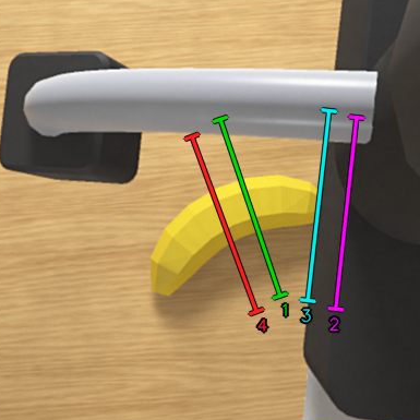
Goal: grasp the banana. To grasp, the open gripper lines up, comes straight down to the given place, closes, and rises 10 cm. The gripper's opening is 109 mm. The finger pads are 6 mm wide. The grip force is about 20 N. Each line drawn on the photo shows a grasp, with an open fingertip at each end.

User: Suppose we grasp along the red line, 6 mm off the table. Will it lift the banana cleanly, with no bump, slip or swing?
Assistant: Yes.
